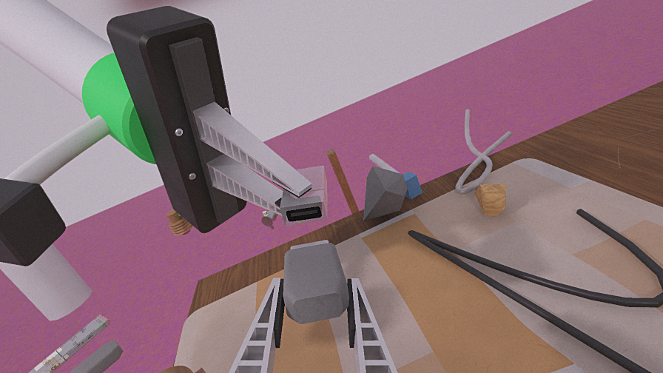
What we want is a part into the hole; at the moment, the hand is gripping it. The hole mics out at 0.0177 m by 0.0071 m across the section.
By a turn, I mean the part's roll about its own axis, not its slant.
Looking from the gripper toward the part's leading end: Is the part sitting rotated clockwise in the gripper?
no
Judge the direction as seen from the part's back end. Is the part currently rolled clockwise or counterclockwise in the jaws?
counterclockwise
